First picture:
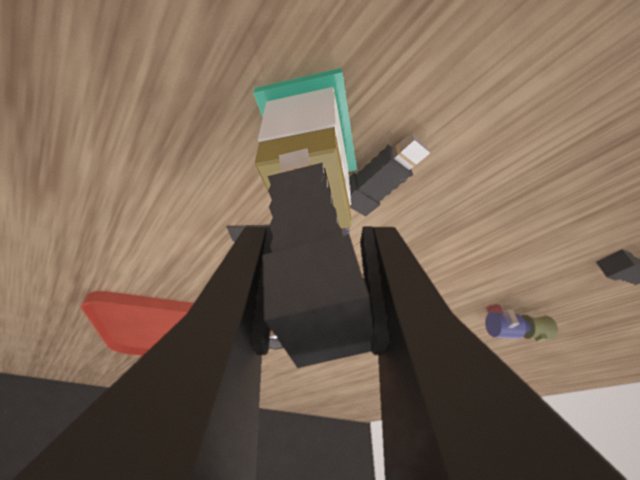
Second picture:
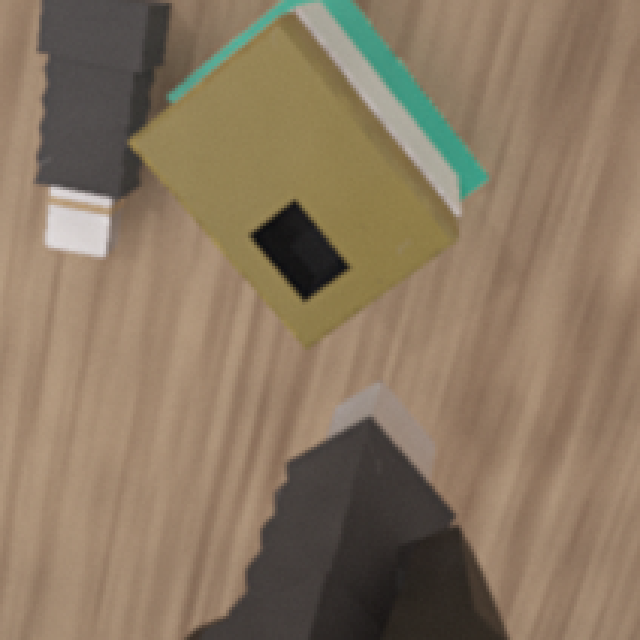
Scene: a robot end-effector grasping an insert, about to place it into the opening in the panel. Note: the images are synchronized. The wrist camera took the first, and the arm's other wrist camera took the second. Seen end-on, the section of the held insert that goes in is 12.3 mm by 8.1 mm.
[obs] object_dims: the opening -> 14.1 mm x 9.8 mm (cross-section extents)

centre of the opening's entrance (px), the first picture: (316, 183)
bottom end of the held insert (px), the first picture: (298, 169)
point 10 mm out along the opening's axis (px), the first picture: (316, 201)
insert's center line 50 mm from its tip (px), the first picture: (325, 322)
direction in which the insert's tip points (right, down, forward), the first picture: [-0.15, -0.71, 0.69]
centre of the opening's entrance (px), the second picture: (299, 251)
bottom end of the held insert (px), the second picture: (386, 423)
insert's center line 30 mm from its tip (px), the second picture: (347, 590)
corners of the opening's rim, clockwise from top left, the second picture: (247, 235), (295, 198), (352, 267), (304, 303)
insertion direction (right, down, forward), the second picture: [0.05, -0.25, 0.97]
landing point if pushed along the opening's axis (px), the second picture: (392, 362)
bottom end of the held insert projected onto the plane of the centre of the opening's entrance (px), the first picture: (300, 131)

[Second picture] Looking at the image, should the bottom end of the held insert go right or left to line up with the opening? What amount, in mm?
left, 18.8 mm

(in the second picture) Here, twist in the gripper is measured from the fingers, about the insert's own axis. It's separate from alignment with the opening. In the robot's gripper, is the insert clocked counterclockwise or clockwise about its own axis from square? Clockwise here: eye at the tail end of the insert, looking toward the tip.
counterclockwise

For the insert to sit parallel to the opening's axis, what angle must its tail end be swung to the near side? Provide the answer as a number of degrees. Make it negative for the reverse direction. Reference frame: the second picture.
9.6

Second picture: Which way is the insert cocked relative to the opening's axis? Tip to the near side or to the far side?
near side

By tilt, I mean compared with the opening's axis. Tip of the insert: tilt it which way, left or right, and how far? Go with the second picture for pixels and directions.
2.9° to the left

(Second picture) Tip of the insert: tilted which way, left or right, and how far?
2.9° to the right

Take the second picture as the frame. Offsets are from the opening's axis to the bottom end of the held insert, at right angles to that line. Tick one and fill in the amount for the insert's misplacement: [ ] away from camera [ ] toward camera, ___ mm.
Away from camera, 14.1 mm

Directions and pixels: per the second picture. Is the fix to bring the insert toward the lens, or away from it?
Toward the lens, 14.1 mm.

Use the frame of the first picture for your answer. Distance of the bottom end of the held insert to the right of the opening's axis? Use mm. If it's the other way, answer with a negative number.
-6.4

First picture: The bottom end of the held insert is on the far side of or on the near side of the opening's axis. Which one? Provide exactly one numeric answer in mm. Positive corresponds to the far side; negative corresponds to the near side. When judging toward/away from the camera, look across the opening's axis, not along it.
-22.6

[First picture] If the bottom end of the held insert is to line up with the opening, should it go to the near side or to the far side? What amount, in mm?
far side, 22.6 mm

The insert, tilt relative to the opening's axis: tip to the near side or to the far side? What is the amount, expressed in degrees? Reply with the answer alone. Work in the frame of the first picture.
far side, 5.9°

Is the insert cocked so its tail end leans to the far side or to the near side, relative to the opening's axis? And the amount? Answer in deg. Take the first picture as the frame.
near side, 5.9°
